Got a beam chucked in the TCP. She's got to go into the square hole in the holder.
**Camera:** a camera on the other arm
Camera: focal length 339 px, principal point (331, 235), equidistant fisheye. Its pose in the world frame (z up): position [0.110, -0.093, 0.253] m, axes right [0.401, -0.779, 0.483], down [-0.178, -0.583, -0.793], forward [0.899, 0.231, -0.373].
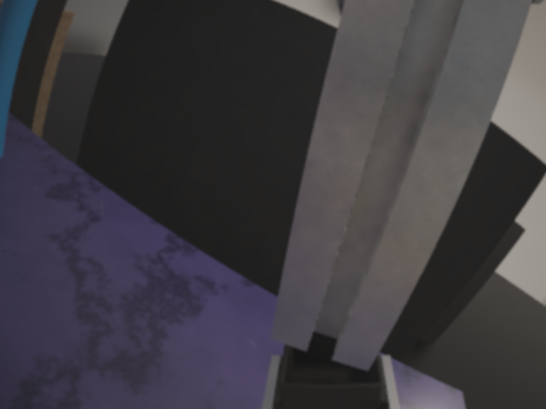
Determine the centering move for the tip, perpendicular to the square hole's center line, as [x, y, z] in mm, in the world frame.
[0.1, -0.1, 0.1]

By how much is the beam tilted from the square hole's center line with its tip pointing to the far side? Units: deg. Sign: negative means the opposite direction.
+13

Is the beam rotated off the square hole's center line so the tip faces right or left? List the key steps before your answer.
Tip at (330, 320)
50 mm back along its center line: (379, 180)
If it were straight, that would be at (330, 162)
The difference has a component of 46.1 px right
At about 3.98 px/mm, that's 46.1 / 3.98 = 11.6 mm
Its rear end leans asin(11.6 / 50) = 13° that way, so its tip points left
So: left

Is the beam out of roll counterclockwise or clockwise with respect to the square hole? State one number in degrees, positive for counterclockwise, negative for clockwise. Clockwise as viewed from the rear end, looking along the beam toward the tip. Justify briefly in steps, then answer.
Across its tip, its midline runs from (286, 305) to (374, 334)
Matched to the square hole, that would run from (284, 311) to (374, 327)
So it's rolled about 11° clockwise
So: -11

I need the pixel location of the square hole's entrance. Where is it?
(331, 352)

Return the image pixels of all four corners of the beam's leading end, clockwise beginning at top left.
(299, 277), (379, 303), (368, 370), (270, 338)

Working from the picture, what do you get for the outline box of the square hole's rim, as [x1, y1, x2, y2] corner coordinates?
[281, 325, 380, 382]

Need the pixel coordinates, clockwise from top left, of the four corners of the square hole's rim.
(290, 325), (371, 325), (380, 382), (281, 382)

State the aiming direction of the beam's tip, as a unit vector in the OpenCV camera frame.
[-0.23, 0.80, 0.55]

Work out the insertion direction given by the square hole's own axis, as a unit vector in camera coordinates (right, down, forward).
[0.00, 0.93, 0.36]

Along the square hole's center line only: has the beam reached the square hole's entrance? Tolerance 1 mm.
no

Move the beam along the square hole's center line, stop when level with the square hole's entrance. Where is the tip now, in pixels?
(330, 352)
